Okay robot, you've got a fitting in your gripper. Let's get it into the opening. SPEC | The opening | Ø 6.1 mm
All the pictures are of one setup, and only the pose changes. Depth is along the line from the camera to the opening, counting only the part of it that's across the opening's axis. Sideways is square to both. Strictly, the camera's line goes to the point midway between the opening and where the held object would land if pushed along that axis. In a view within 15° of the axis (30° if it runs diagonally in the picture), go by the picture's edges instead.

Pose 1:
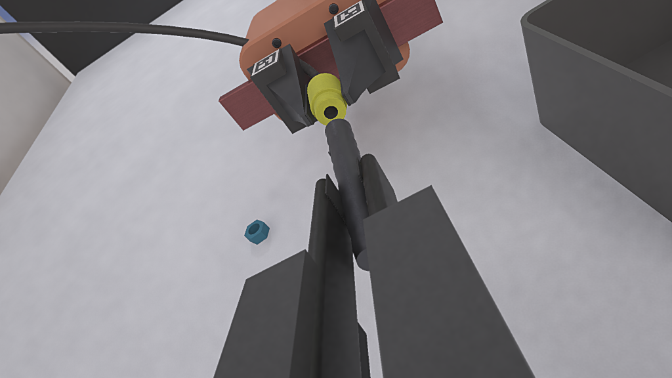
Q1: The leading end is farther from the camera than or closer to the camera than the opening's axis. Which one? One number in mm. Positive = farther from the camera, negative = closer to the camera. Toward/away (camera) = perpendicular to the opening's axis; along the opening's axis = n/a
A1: -0.8
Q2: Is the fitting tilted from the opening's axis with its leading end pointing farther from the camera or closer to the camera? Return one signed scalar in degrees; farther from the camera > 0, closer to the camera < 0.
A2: 0
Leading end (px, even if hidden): (336, 124)

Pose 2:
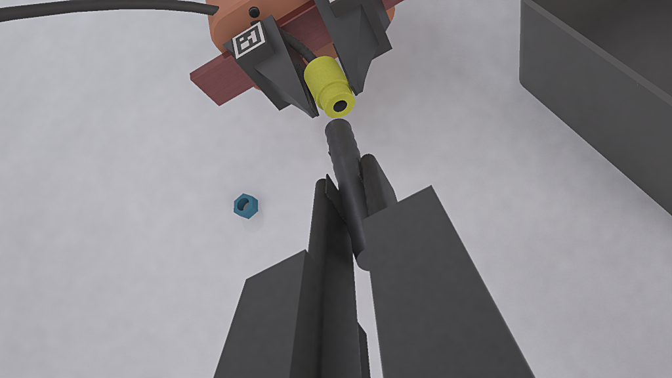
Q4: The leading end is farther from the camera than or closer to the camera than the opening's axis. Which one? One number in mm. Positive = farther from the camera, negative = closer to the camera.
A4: +0.3
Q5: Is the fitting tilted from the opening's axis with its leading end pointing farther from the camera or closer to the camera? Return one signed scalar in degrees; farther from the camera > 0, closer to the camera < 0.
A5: +19
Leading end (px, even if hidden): (336, 124)

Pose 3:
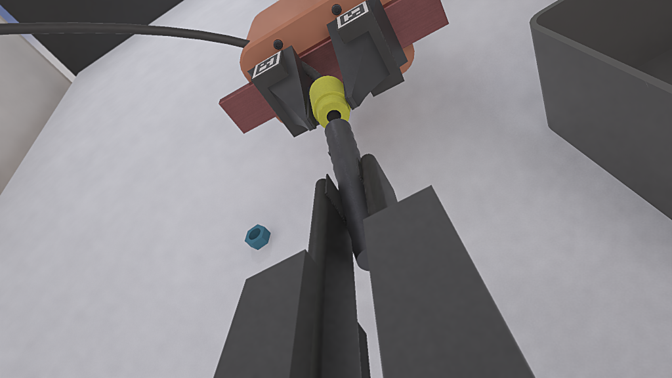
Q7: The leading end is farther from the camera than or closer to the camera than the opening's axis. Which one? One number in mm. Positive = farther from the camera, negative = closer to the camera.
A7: +0.1
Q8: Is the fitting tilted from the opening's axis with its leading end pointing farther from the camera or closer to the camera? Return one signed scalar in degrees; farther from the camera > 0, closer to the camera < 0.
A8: 0
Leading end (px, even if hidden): (336, 124)

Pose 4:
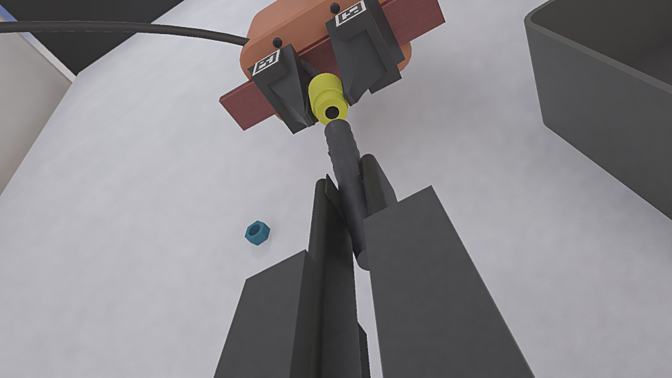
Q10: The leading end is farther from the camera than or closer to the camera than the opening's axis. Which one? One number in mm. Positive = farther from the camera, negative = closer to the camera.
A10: 0.0
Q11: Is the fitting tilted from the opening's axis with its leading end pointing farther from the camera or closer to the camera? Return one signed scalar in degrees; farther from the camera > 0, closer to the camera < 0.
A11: 0
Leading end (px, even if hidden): (335, 124)

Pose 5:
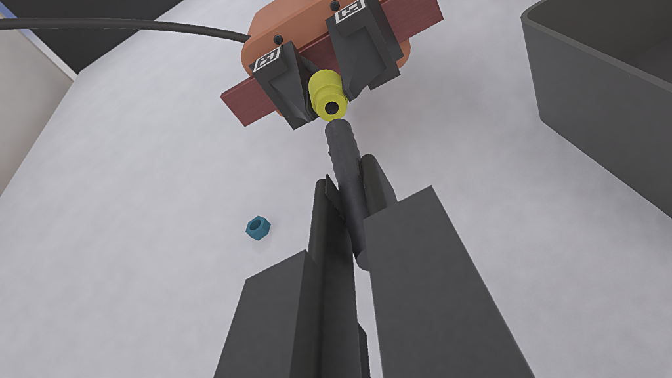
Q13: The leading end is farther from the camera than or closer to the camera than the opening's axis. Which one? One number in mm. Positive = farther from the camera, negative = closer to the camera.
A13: 0.0
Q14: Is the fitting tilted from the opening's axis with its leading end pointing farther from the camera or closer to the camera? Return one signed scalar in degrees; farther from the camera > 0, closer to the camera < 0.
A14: 0
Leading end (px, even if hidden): (336, 124)
